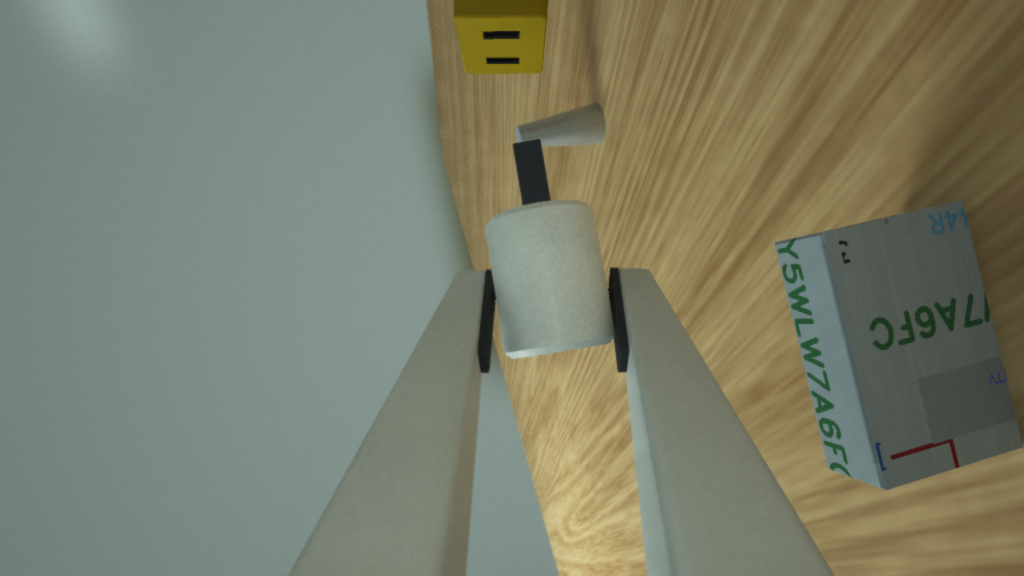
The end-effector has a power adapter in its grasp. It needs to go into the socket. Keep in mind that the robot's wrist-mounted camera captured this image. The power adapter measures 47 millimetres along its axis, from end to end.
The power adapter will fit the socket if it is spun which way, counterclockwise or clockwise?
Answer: clockwise
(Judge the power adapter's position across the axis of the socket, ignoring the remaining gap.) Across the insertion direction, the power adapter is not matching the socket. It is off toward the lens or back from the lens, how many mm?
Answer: Toward the lens, 2 mm.
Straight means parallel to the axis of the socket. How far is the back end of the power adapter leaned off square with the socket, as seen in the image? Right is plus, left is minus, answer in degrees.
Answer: 9°
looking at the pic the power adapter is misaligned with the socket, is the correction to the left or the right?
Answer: to the left
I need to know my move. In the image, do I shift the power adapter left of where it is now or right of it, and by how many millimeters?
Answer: Left of it, 6 mm
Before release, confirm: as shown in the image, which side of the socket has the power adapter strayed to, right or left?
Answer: Right
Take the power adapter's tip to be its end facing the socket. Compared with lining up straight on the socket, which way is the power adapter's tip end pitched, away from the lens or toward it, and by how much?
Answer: Away from the lens, 2°
